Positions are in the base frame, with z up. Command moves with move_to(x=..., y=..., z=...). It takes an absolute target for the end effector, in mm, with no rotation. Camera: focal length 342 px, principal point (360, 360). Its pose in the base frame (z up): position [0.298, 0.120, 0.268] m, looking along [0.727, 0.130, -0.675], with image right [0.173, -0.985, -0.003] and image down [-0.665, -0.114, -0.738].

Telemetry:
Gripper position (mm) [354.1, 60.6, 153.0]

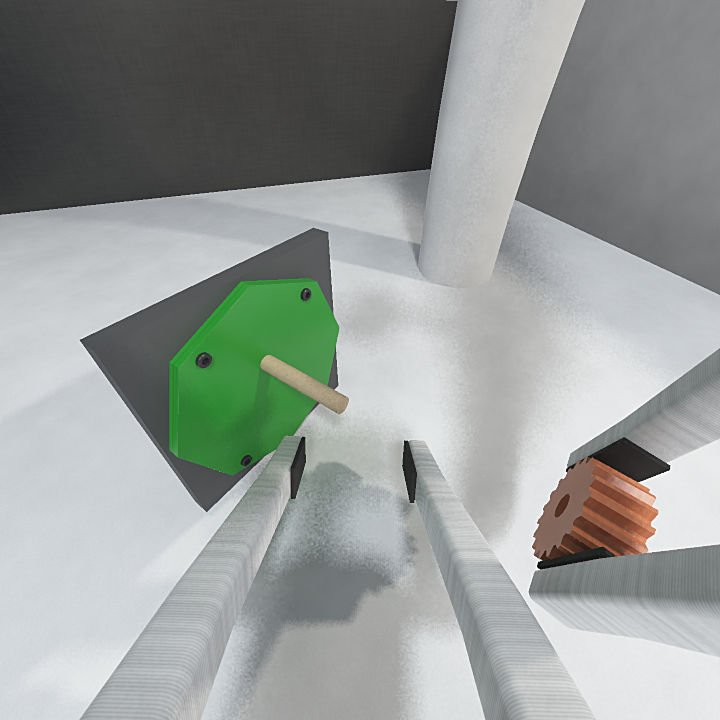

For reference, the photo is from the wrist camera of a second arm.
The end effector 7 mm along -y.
move_to(x=354.1, y=53.6, z=153.0)
